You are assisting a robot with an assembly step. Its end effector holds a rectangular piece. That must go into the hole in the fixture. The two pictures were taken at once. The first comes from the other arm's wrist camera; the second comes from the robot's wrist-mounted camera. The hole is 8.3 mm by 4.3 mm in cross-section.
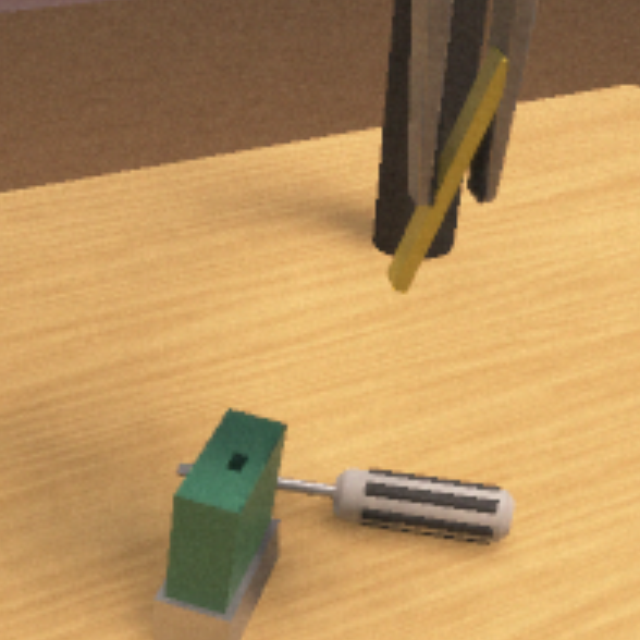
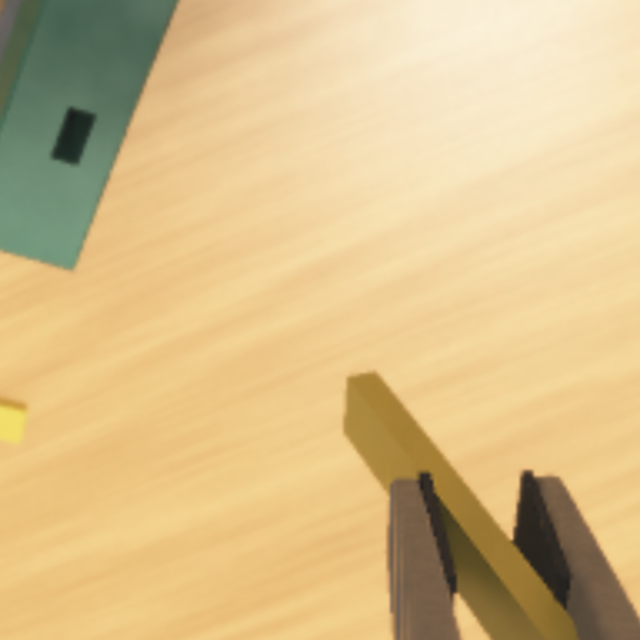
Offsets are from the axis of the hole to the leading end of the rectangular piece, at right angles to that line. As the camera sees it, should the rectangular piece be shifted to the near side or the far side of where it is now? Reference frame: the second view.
the near side

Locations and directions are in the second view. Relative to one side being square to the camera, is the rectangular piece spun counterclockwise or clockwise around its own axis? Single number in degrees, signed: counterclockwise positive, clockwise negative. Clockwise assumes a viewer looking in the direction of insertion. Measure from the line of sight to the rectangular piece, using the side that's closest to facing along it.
-33.3

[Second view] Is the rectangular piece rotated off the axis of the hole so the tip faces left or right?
Left

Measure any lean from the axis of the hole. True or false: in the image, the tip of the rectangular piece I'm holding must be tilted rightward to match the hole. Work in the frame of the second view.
True

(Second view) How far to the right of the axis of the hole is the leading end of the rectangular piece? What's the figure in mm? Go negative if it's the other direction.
24.5

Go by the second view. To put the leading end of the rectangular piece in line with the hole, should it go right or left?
Left

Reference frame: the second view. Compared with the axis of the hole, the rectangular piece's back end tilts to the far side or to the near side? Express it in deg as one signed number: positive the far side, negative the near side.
6.3

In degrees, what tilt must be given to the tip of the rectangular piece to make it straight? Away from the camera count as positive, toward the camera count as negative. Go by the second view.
+6.3°

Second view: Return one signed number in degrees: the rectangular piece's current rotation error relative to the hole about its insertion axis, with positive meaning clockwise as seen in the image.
-22.7

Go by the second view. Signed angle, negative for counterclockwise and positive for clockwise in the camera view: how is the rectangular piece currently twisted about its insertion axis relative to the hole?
-22.7°
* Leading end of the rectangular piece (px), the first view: (395, 284)
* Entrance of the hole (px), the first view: (237, 462)
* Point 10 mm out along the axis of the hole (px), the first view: (241, 430)
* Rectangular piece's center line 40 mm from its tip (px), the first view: (481, 103)
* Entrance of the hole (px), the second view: (73, 136)
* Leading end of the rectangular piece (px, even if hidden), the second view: (357, 399)
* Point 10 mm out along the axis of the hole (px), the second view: (76, 160)
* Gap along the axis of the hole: 57.2 mm
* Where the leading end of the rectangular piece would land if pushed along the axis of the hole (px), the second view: (269, 200)
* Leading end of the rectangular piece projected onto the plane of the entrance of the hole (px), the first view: (347, 493)

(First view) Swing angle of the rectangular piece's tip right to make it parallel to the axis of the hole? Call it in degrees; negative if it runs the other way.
12.2

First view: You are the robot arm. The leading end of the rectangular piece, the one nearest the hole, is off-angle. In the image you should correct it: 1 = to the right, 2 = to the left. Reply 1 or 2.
1
